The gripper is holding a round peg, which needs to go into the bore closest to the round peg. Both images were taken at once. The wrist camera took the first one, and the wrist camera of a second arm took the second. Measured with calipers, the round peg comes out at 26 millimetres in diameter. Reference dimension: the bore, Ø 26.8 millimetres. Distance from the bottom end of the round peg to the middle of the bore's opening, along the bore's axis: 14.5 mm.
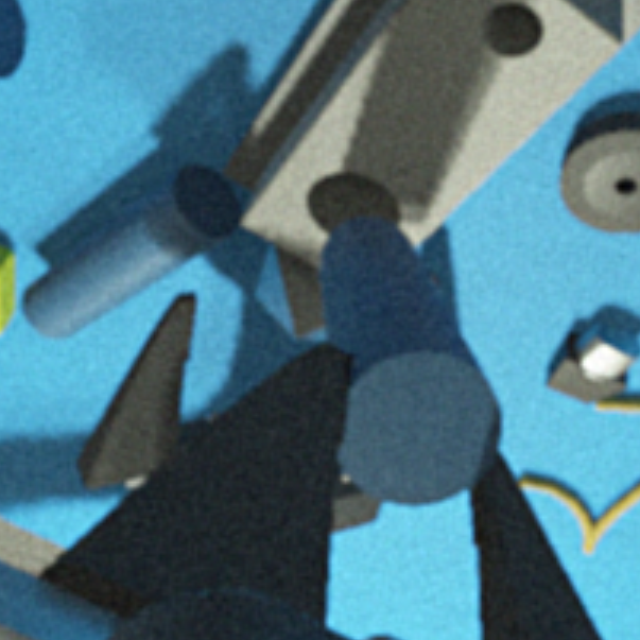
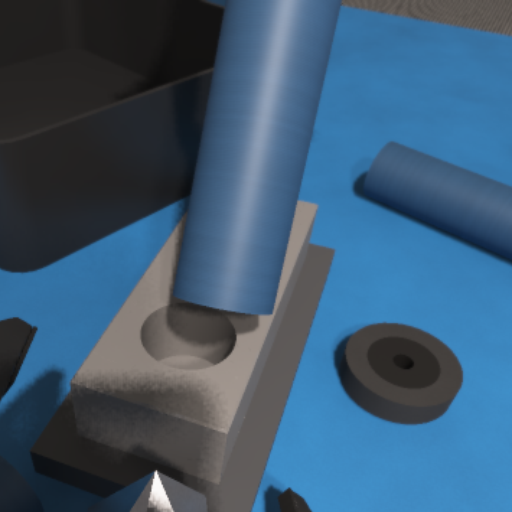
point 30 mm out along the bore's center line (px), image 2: (194, 245)
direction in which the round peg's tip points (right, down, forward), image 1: [-0.13, -0.31, 0.94]
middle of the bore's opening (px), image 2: (188, 334)
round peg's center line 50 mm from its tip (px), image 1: (387, 324)
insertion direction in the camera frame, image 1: [0.17, -0.74, 0.65]

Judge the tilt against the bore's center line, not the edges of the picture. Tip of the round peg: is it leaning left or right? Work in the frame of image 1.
Left.

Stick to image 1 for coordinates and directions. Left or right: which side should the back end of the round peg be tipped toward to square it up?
Left
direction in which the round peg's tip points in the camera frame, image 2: [-0.18, 0.96, 0.21]
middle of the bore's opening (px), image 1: (353, 210)

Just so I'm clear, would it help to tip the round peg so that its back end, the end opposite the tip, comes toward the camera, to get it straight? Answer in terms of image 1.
No

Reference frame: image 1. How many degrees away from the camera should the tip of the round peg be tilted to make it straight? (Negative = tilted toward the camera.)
-34.5°
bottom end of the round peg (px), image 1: (368, 263)
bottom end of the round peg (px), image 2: (222, 303)
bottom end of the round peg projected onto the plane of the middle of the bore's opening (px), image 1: (379, 226)
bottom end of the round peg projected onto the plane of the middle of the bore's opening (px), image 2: (217, 343)
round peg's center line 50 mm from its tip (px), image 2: (263, 97)

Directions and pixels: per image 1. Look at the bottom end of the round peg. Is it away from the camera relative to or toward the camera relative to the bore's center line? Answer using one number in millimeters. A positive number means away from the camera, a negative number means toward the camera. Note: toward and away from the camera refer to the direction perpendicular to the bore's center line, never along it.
+3.0

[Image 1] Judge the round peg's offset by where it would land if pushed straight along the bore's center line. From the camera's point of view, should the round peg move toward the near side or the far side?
Toward the near side.

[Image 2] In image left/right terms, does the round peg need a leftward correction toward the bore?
Yes
